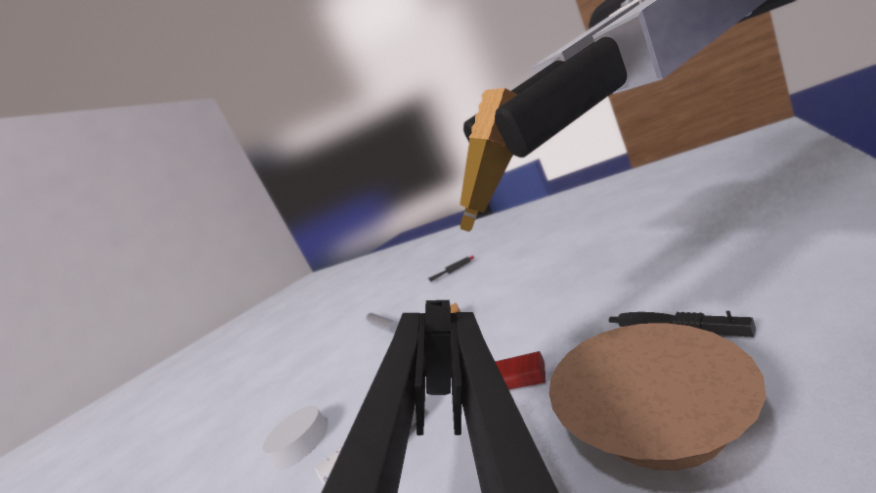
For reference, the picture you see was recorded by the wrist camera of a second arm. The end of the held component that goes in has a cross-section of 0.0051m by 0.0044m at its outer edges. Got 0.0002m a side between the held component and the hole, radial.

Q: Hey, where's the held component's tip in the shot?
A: (464, 230)
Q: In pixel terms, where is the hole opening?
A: (437, 303)
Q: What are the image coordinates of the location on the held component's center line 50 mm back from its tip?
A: (505, 102)
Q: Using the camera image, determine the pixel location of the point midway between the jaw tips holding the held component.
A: (489, 140)
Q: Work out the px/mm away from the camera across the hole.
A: 0.9
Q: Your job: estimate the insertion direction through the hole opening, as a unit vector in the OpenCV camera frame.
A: [0.01, 0.98, 0.18]
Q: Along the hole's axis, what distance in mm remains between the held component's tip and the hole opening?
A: 29.8 mm
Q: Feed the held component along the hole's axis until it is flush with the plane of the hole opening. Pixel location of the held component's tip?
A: (464, 301)
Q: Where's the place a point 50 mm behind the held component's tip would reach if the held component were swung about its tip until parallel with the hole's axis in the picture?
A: (465, 96)
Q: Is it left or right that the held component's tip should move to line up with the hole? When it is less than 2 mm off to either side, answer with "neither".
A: left
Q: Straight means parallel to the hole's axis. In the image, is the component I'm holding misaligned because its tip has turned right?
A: No
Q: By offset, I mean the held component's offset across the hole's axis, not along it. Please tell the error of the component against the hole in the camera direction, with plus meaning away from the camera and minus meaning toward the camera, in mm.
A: +2.6 mm
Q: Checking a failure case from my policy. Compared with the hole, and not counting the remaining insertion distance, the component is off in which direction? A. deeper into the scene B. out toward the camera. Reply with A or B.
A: A
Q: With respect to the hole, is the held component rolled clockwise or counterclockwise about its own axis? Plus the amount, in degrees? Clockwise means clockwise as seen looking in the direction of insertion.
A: Unclear from this view: somewhere between 23° counterclockwise and 60° counterclockwise. I'd look again from closer, or from another side.
